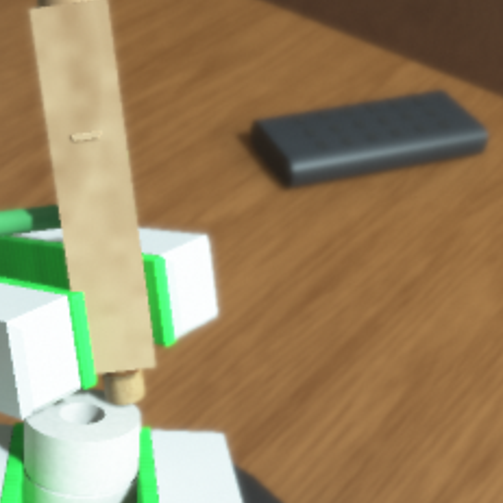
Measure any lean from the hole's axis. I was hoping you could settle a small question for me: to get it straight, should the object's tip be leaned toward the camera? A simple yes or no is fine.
No
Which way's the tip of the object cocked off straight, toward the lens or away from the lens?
Toward
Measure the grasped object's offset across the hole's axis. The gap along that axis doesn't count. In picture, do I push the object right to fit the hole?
No
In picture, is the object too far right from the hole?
Yes
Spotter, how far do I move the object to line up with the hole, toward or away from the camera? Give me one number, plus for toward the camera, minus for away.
+3.9 mm
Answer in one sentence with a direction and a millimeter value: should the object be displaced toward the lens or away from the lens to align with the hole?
It should be displaced 3.9 mm toward the lens.
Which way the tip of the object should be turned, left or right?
It should be turned to the left.
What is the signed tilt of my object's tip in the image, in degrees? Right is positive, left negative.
10°
